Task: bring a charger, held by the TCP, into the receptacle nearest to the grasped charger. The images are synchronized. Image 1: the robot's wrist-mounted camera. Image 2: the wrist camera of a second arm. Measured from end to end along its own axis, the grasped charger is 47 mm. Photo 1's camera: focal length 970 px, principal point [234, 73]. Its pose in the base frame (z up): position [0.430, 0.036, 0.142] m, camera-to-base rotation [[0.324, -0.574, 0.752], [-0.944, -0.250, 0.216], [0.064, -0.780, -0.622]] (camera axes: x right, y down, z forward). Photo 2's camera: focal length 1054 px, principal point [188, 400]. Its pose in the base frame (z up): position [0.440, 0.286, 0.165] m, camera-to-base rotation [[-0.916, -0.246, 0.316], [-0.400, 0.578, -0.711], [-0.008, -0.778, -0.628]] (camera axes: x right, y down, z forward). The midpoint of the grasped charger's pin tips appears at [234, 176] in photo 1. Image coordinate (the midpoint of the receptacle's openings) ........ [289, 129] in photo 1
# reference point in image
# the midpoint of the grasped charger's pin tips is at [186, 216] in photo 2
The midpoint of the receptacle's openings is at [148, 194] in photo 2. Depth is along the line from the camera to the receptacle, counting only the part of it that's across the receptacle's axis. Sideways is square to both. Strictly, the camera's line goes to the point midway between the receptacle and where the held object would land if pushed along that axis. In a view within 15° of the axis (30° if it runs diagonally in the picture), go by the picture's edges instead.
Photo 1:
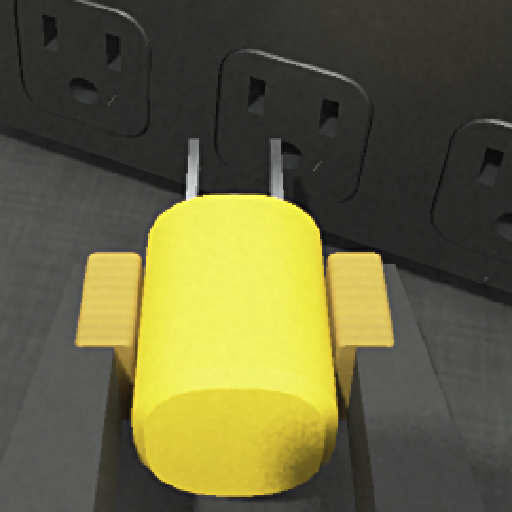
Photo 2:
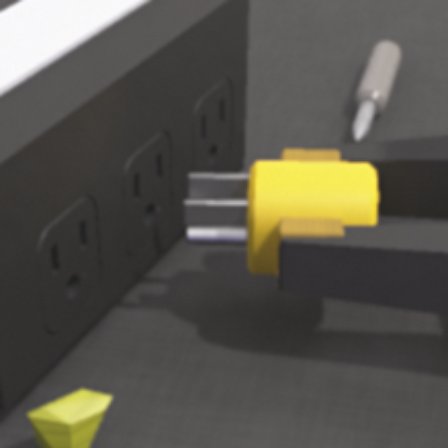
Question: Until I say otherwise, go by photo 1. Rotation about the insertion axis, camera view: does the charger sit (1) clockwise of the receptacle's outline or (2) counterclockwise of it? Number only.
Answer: 2
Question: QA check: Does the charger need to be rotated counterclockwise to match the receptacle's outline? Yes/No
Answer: No
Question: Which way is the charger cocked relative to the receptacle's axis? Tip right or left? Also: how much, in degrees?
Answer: Left, 21°
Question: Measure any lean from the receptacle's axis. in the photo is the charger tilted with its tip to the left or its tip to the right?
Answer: left
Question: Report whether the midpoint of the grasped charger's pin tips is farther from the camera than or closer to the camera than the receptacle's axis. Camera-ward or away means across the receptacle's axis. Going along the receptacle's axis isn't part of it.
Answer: Farther
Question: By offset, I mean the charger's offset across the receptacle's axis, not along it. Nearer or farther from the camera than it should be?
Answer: farther
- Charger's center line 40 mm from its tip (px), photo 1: [234, 393]
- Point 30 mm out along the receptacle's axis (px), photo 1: [222, 253]
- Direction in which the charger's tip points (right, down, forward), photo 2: [-1.00, -0.04, 0.07]
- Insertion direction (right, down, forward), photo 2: [-0.90, -0.27, 0.35]
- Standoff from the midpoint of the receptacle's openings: 13 mm
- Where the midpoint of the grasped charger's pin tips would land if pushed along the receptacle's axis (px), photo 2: [140, 205]
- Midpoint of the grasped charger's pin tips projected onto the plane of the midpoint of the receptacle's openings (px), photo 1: [263, 126]
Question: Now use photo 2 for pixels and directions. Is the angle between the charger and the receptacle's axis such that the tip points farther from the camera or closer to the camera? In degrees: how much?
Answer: Closer, 18°
